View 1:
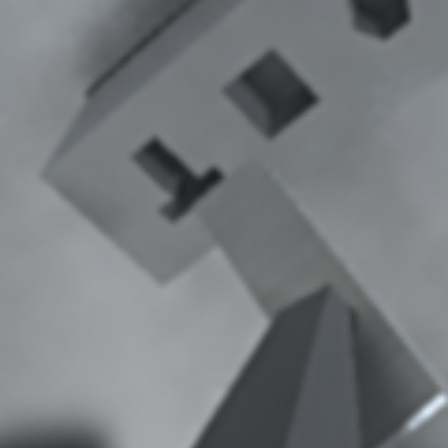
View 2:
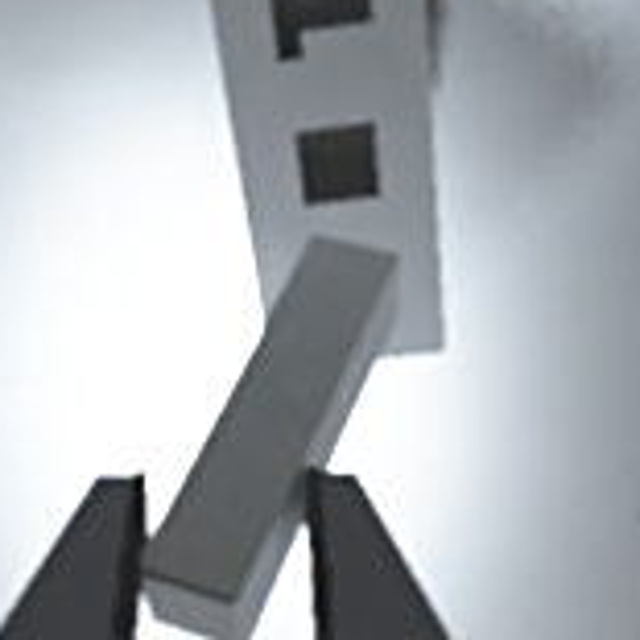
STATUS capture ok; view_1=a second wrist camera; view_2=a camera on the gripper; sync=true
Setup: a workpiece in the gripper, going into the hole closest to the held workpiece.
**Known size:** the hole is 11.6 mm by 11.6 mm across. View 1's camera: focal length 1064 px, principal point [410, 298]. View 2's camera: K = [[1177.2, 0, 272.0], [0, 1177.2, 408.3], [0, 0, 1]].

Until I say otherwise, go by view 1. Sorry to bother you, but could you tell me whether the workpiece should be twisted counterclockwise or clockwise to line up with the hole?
Counterclockwise

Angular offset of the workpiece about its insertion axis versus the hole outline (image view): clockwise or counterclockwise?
clockwise

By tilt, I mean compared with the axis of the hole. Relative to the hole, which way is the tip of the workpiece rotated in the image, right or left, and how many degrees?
Left, 31 degrees

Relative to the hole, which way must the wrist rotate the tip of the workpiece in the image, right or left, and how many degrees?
Right, 31 degrees

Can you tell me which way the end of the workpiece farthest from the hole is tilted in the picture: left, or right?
Right
